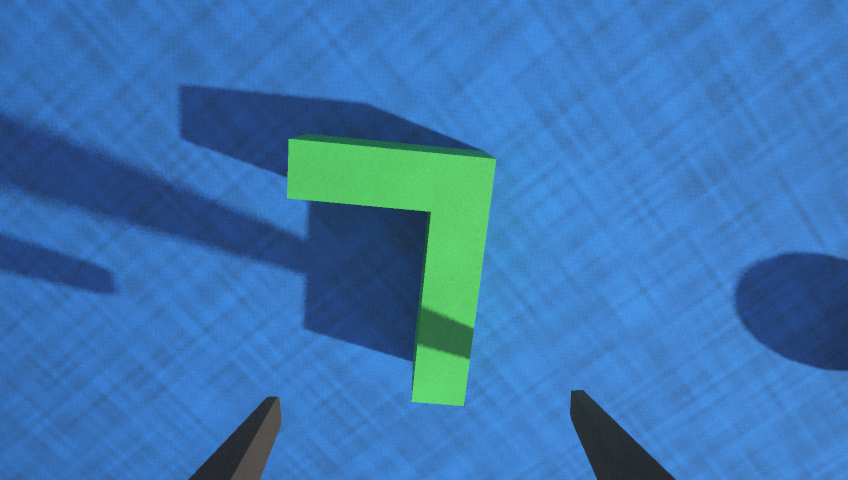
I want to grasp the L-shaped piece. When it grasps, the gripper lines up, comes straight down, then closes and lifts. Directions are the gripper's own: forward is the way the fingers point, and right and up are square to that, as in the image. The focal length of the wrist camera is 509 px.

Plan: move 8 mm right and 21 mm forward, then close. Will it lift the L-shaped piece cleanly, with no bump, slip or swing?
Yes

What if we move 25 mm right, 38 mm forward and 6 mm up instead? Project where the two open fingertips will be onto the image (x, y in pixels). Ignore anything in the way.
[380, 327] and [612, 322]
